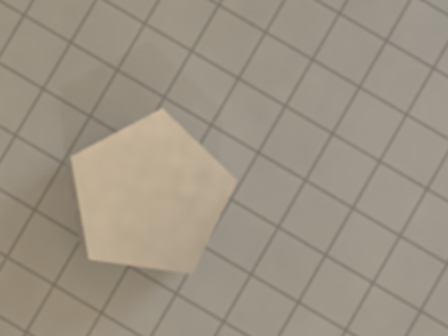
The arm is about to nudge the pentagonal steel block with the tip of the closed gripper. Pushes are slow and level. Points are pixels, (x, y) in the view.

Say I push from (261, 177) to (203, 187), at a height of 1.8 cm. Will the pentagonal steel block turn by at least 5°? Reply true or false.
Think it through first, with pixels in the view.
In the view, it goes mostly left.
The center of mass is at (144, 197).
The push's line passes through the center of mass.
Pushing left, through the center of mass, slides it with almost no turn.
Answer: false
